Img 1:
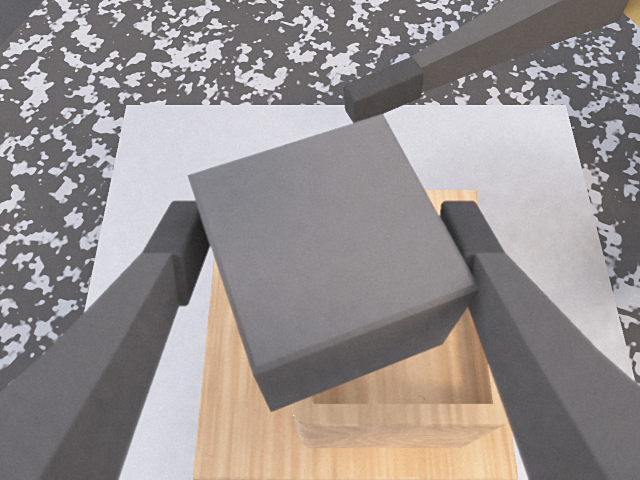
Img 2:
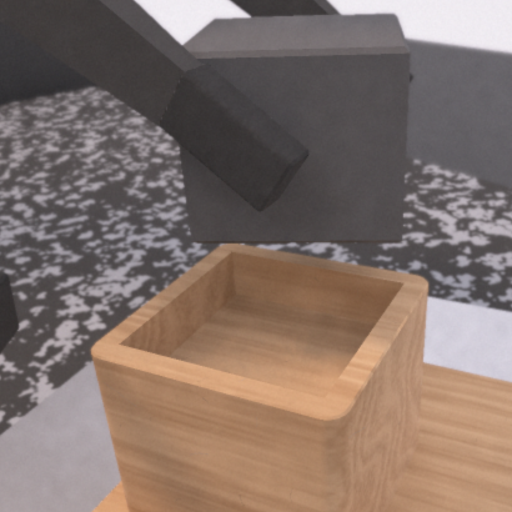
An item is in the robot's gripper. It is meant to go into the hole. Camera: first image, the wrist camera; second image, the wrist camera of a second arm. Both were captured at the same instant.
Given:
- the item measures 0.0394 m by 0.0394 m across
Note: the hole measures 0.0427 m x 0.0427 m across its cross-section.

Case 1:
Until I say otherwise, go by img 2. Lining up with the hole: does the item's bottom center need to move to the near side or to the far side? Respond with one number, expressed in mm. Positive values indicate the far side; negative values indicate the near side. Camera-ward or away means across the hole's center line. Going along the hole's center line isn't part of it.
-17
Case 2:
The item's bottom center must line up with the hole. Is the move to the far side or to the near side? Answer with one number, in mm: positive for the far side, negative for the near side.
-17
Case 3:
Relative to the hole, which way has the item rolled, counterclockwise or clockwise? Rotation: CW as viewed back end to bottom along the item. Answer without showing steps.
Counterclockwise
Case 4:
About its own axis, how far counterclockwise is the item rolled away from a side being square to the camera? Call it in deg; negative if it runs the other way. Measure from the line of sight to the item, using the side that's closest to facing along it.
-5
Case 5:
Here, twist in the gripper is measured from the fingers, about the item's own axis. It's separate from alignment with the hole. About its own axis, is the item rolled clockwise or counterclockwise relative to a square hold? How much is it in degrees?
21 degrees counterclockwise
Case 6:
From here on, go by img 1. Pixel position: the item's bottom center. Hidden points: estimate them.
x=325, y=297
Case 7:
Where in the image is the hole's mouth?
x=397, y=317
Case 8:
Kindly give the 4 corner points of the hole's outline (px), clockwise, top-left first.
x=313, y=242, x=471, y=242, x=493, y=404, x=312, y=404
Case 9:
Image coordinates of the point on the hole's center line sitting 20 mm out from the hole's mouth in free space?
x=408, y=288
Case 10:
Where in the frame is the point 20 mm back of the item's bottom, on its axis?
x=325, y=261
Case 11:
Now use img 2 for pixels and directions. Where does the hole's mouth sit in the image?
x=270, y=311
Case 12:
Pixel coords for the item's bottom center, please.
x=302, y=204
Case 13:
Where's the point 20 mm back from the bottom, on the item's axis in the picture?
x=299, y=109
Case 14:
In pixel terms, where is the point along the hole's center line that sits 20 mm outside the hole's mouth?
x=263, y=220
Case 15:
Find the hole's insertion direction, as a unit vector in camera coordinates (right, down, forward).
[0.04, 0.86, 0.51]
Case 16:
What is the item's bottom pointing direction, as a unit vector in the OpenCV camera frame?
[0.04, 0.86, 0.51]
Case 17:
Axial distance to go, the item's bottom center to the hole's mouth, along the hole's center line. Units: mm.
16 mm
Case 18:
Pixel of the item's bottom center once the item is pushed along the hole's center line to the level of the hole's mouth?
x=305, y=271
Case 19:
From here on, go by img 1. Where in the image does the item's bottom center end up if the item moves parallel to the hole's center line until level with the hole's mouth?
x=325, y=319
